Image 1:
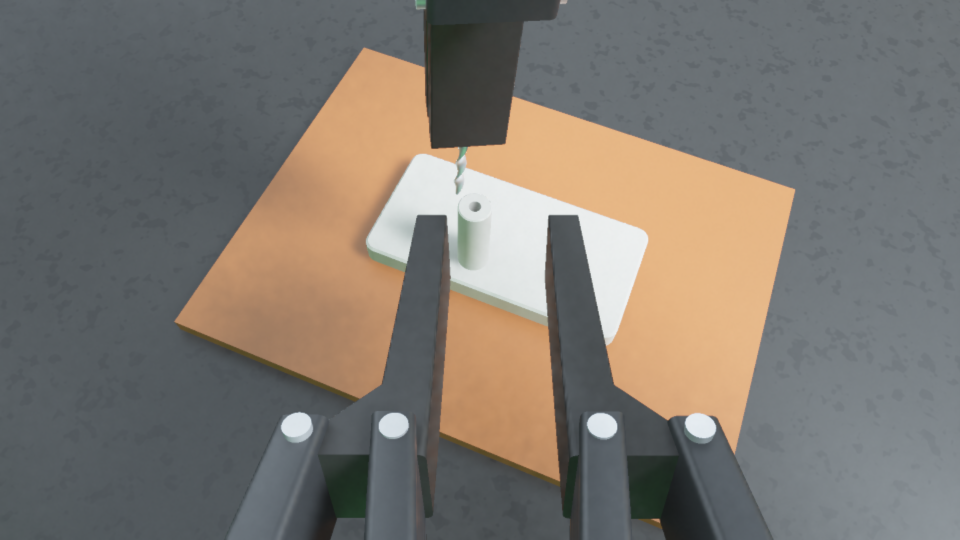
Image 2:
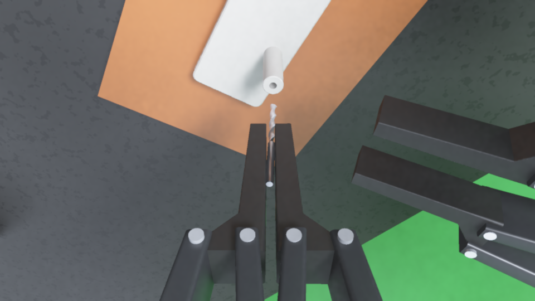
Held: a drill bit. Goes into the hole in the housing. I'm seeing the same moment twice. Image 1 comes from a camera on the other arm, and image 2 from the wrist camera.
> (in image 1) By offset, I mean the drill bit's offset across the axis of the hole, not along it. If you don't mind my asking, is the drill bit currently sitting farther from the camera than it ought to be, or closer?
closer
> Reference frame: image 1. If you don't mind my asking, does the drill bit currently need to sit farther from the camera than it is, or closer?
farther
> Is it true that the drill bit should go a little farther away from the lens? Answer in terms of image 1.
Yes
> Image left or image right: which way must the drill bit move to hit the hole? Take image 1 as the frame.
Image right
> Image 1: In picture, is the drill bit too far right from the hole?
No
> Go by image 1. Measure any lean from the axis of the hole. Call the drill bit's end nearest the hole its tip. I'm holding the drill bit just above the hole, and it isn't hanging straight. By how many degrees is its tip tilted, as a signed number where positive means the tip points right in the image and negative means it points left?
-3°
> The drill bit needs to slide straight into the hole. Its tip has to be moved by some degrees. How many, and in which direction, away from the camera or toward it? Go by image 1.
2 degrees, away from the camera.
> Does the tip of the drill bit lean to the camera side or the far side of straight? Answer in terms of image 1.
It leans to the camera side, by 2°.
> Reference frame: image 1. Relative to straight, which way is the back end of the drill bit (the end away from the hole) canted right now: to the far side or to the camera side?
Far side
